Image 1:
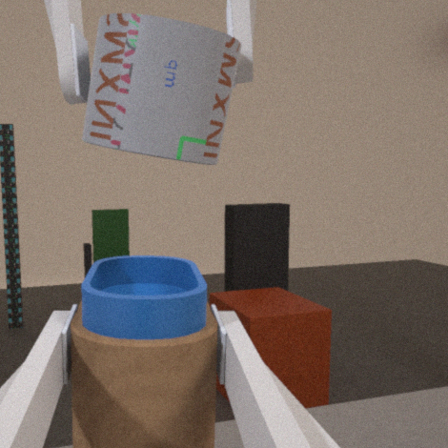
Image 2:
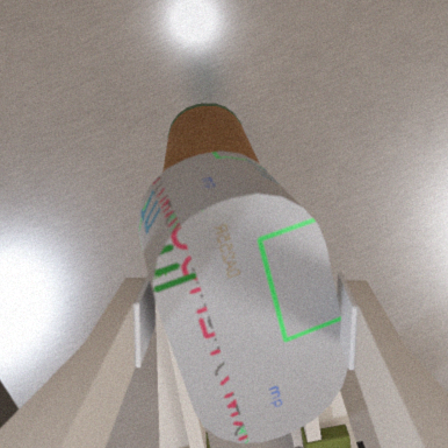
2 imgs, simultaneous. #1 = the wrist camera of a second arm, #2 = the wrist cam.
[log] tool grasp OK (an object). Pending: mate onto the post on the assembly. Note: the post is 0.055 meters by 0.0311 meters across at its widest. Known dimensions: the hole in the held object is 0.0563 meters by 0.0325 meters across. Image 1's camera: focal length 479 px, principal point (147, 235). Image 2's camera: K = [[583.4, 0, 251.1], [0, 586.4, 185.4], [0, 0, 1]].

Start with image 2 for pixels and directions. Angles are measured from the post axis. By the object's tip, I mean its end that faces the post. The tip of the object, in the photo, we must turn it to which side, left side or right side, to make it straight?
right
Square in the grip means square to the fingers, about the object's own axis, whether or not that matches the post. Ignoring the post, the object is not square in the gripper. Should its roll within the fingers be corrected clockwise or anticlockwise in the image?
Clockwise
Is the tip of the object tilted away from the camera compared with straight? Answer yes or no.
no
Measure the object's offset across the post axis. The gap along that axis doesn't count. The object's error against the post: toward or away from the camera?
Toward
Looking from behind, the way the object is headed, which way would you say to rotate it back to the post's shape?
Clockwise.
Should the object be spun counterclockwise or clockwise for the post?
Clockwise
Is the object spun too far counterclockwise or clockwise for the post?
Counterclockwise
